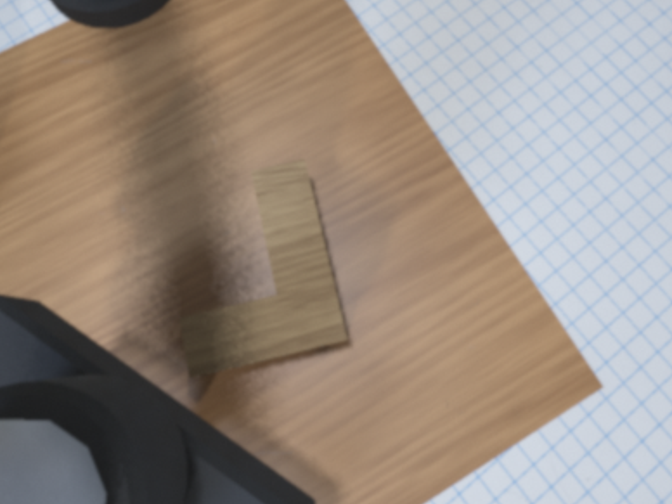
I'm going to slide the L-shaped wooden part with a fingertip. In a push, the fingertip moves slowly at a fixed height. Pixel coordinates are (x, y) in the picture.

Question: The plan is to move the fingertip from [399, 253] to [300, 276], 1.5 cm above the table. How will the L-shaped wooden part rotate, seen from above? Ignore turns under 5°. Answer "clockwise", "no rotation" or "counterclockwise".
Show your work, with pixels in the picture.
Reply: In the picture, it goes mostly left.
The center of mass is at [279, 282].
The push's line passes through the center of mass.
Pushing left, through the center of mass, slides it with almost no turn.
Answer: no rotation
